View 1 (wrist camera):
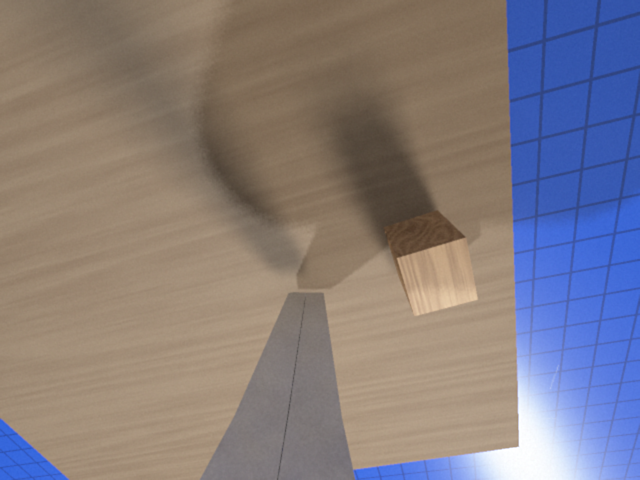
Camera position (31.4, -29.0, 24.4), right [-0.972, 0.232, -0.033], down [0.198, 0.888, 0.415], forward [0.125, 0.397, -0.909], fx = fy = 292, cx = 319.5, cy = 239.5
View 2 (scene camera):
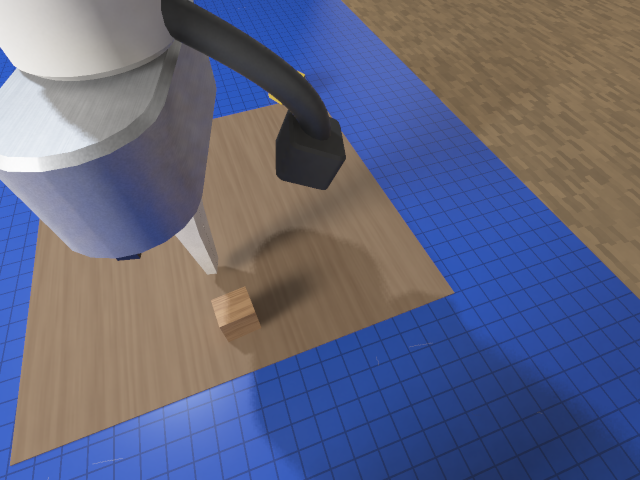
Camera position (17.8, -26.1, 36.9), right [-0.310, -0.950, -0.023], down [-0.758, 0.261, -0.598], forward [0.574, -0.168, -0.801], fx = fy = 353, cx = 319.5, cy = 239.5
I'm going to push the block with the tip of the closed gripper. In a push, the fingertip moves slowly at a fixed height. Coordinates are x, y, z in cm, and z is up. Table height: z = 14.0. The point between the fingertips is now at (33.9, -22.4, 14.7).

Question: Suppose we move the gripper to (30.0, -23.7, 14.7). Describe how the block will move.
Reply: It slides, and turns clockwise by about 20° (seen from above).

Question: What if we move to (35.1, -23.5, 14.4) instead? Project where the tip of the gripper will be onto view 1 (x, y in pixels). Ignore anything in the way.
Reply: (271, 277)
